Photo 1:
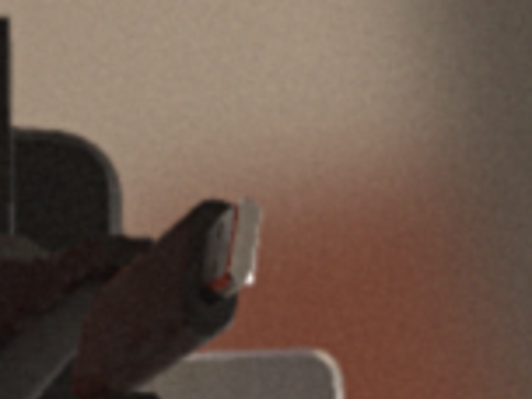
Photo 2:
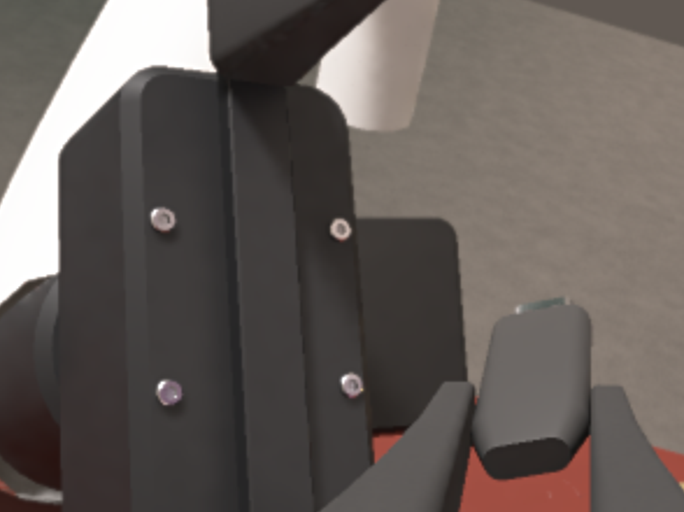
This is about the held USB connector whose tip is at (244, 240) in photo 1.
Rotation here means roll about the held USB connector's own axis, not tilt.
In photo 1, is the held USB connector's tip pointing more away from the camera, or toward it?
toward
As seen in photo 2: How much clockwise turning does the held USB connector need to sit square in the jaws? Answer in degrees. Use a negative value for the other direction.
12.4
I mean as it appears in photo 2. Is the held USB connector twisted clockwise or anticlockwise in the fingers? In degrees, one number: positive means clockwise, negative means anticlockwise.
-12.4
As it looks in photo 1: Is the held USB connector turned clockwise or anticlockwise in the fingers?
clockwise
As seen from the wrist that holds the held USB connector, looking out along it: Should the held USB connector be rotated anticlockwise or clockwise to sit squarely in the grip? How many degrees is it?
clockwise, 12.4 degrees
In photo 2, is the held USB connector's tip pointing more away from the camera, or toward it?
away
